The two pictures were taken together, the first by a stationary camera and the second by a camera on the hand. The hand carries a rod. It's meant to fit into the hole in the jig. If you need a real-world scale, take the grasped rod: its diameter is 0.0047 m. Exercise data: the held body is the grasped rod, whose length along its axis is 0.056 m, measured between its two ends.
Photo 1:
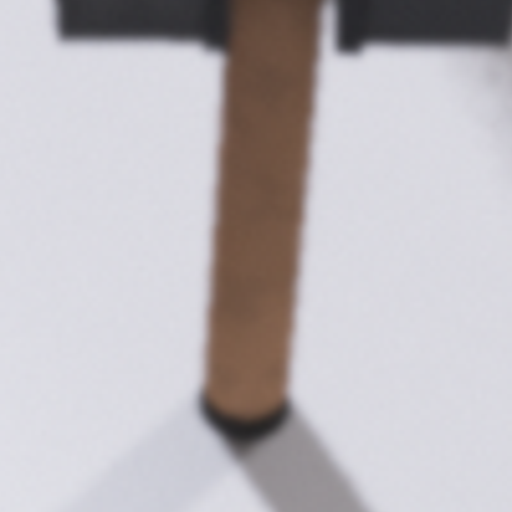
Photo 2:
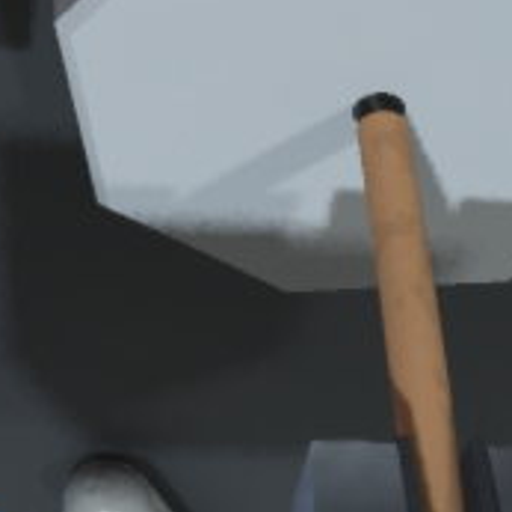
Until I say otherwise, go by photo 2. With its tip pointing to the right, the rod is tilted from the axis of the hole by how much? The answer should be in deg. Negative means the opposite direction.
0.0
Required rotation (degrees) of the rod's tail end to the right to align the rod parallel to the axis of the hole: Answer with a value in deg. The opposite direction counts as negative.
0.0
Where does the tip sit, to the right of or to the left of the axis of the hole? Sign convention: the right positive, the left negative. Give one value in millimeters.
0.0
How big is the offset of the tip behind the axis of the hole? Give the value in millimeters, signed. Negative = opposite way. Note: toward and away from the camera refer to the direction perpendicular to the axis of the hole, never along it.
0.0
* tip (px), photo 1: (246, 379)
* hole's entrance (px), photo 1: (244, 402)
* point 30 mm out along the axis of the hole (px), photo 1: (271, 56)
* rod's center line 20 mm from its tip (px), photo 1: (264, 153)
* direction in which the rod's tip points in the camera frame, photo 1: [0.00, 0.64, 0.77]
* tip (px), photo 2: (381, 128)
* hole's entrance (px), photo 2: (378, 110)
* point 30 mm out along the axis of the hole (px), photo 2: (420, 390)
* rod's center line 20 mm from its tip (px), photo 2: (409, 309)
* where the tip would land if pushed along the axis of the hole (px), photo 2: (378, 110)
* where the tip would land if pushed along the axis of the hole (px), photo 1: (244, 402)
